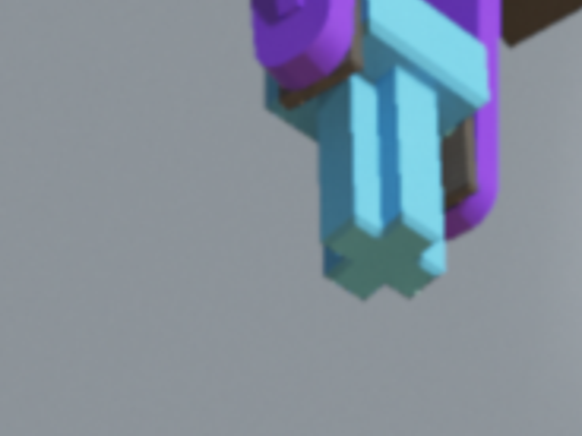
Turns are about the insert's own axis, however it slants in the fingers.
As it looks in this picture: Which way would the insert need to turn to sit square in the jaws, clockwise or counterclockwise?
Clockwise
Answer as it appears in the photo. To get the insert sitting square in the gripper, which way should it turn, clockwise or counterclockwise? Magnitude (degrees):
12° clockwise
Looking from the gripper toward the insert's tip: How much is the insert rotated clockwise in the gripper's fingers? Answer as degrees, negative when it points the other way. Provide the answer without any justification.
12
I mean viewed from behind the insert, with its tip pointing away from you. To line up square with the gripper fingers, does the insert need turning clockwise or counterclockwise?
Counterclockwise
